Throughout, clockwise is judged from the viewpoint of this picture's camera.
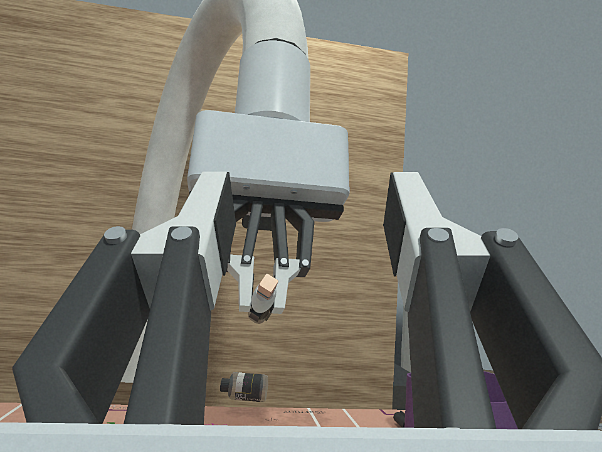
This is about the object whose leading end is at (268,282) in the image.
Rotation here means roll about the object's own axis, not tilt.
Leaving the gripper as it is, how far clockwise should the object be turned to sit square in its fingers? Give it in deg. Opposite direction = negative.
-29
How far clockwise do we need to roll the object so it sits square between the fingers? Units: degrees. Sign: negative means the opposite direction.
-29
